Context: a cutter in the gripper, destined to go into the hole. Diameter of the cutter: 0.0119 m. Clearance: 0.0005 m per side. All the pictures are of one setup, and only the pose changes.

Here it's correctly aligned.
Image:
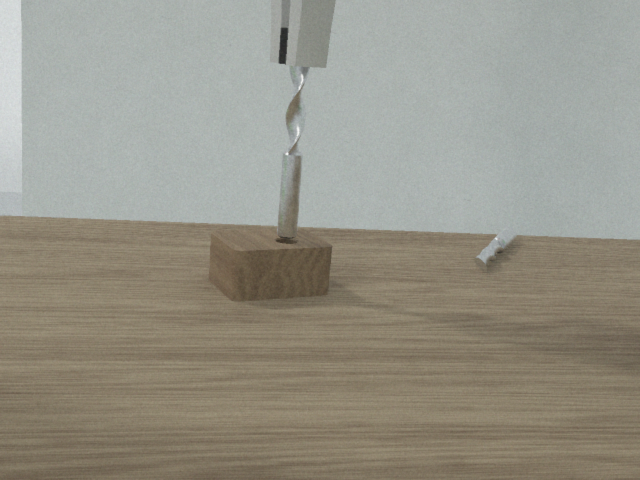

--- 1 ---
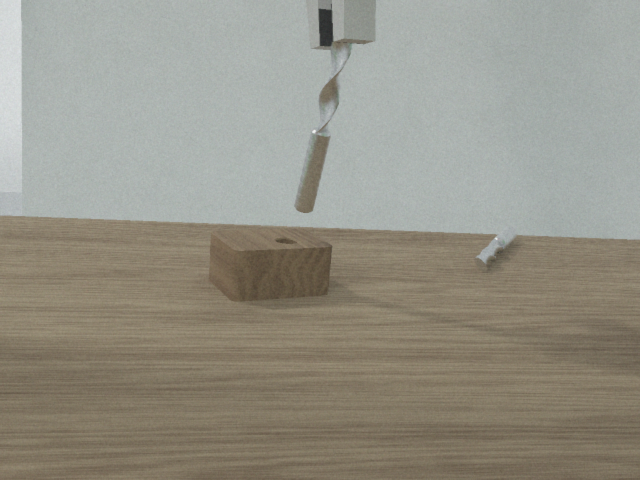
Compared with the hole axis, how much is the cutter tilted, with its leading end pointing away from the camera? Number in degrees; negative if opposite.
12.5
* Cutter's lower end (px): (303, 209)
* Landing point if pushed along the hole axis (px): (300, 239)
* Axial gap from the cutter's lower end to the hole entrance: 19 mm

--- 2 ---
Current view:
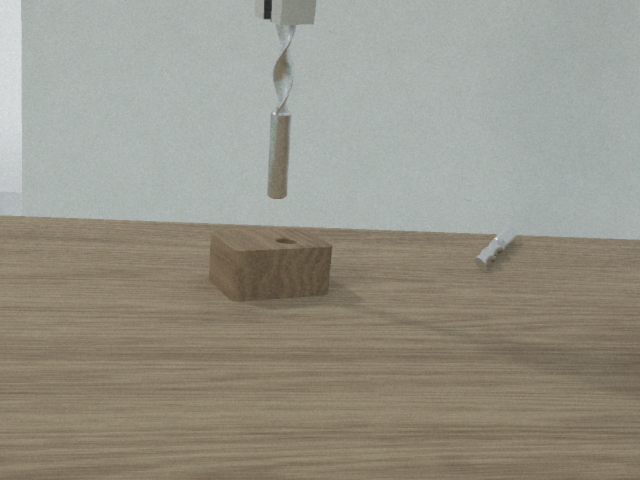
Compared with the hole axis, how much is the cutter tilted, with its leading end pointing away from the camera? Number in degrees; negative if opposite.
8.6
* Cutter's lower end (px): (276, 196)
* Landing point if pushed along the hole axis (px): (273, 241)
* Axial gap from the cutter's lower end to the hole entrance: 27 mm

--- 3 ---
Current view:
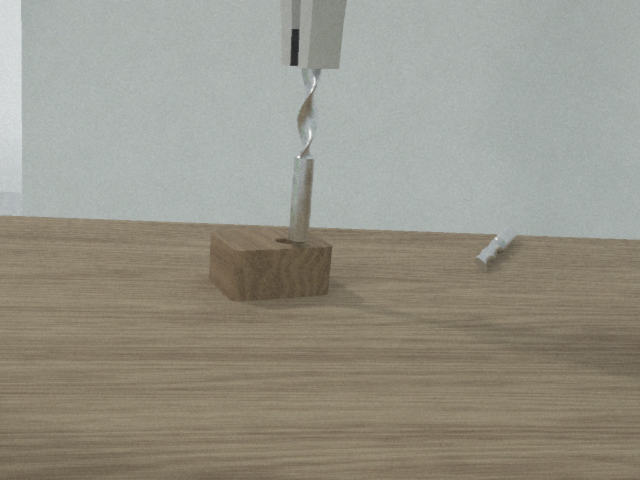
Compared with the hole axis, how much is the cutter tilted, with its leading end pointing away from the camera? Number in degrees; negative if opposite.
0.0
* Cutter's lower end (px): (298, 241)
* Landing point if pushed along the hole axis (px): (297, 245)
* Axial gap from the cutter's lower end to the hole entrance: 3 mm

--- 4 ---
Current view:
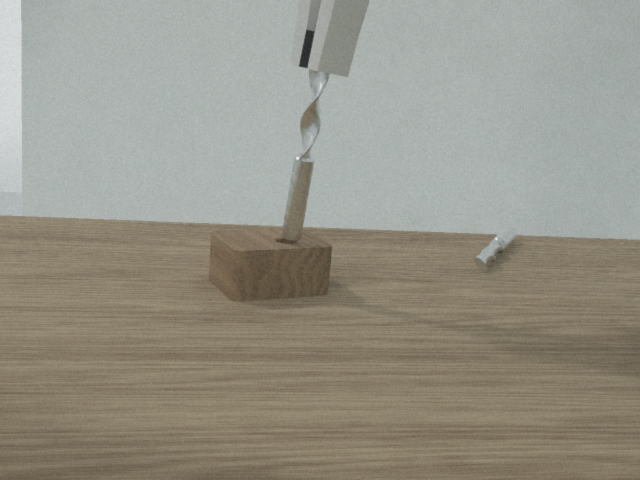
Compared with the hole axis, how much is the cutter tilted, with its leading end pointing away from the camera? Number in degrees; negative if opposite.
7.4
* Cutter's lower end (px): (290, 238)
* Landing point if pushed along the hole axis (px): (290, 242)
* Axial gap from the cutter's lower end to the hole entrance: 2 mm

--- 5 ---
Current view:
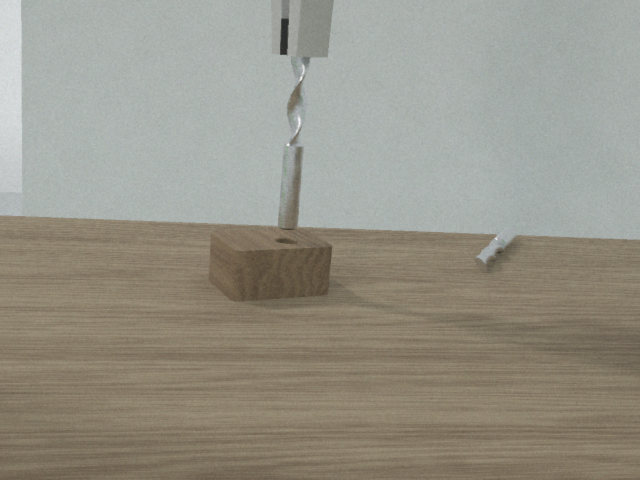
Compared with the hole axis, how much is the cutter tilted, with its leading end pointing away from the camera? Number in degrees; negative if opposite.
-0.4
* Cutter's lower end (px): (287, 228)
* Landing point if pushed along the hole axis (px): (286, 240)
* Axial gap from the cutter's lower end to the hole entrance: 8 mm

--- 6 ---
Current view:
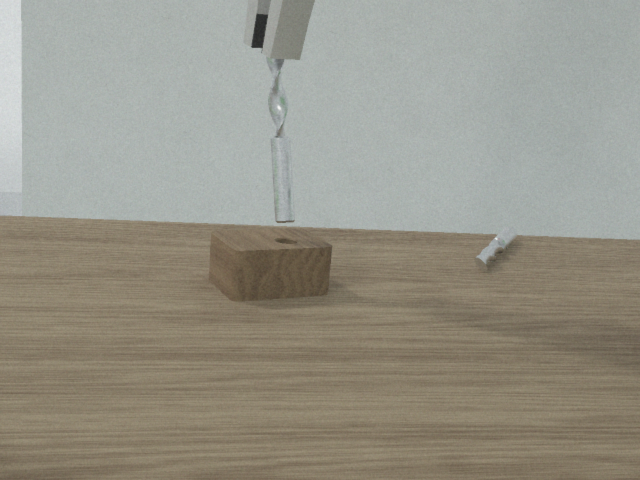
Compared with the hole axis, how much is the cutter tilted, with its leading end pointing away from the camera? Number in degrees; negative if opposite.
-12.5
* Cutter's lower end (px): (285, 222)
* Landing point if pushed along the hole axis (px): (284, 240)
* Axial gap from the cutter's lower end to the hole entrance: 11 mm

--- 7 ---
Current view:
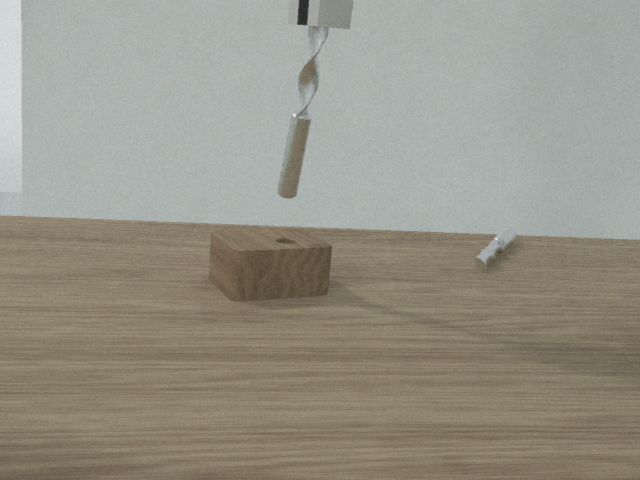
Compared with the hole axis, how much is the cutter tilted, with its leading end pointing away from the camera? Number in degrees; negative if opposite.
12.4
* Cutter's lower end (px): (286, 195)
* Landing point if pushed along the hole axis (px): (283, 240)
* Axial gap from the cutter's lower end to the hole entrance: 27 mm
